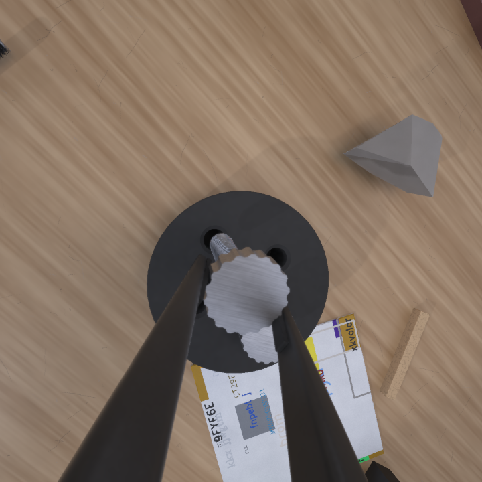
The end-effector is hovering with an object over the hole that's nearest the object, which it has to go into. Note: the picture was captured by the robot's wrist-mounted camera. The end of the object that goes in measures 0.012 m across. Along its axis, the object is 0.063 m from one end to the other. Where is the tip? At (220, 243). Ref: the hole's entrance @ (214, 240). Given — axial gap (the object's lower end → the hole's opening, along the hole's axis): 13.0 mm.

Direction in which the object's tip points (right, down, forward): [-0.20, -0.26, 0.94]
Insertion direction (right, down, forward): [-0.17, -0.07, 0.98]
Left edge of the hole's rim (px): (203, 240)
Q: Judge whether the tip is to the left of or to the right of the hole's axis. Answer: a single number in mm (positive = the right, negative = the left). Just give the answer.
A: 2.0
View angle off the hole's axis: 6°
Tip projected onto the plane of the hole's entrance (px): (218, 241)
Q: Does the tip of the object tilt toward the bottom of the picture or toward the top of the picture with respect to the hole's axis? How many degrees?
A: Up, 11°
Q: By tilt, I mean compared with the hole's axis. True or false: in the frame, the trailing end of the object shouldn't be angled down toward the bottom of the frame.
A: True
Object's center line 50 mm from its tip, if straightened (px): (235, 254)
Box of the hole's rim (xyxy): [203, 228, 226, 251]
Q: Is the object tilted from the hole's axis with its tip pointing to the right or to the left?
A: Left
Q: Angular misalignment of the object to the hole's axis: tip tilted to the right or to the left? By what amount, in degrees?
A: Left, 2°
